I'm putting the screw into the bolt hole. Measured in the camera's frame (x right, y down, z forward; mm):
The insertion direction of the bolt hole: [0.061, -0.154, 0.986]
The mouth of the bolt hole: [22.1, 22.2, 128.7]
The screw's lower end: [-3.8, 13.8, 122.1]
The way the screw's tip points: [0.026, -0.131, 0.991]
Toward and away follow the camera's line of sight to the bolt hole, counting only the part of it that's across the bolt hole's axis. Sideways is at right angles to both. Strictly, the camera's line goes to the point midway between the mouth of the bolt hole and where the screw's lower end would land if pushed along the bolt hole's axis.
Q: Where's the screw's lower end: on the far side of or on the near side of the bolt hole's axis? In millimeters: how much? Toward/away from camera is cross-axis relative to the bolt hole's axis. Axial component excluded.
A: 10.5 mm to the near side
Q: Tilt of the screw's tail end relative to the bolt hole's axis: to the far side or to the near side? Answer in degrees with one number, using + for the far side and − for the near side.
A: -1.2
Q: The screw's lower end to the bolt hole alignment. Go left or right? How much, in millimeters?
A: 25.1 mm right
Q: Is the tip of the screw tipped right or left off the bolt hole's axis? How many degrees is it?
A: 2.1 degrees left
